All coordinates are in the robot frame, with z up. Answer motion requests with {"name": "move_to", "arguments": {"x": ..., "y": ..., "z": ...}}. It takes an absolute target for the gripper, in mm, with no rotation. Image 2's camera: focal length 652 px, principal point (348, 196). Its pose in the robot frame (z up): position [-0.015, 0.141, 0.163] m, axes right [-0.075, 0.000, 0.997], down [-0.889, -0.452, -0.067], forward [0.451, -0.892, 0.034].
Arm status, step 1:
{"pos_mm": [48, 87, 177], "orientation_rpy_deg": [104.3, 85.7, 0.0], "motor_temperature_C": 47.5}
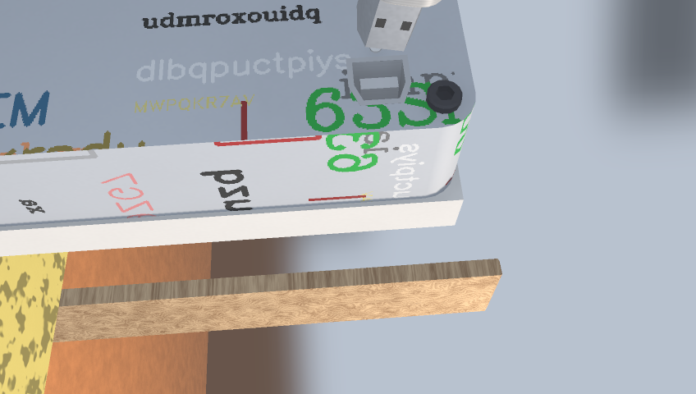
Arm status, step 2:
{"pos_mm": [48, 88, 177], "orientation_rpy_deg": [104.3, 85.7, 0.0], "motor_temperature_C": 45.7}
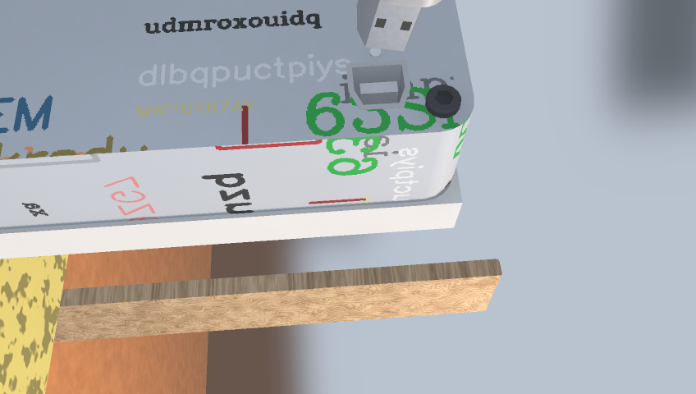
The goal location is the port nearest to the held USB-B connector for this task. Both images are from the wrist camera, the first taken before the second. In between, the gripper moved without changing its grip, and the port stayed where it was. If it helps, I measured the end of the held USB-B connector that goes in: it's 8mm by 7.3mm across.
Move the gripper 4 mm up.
{"name": "move_to", "arguments": {"x": 48, "y": 88, "z": 181}}
